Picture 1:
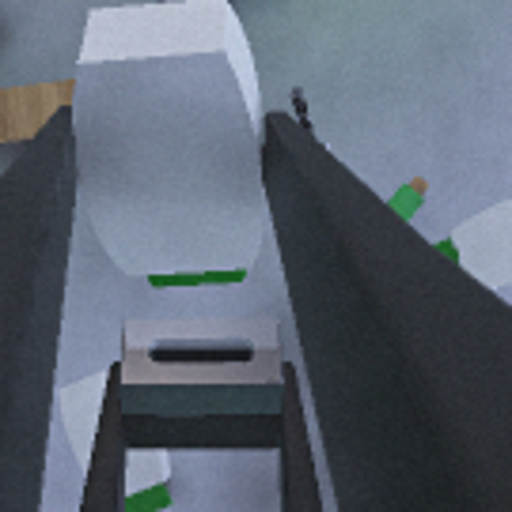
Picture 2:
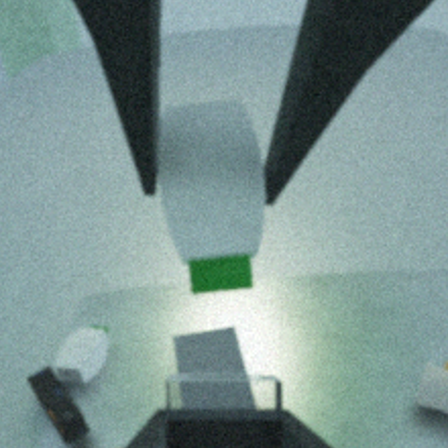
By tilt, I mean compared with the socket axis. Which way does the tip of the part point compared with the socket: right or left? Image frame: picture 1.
Right
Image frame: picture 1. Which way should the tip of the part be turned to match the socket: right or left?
Left
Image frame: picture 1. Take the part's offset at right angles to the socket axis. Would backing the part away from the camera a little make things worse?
No
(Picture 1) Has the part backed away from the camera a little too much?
No
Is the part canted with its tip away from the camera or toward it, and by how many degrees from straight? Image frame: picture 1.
Tip toward the camera, 2.7°
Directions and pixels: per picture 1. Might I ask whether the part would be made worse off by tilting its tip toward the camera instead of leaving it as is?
Yes
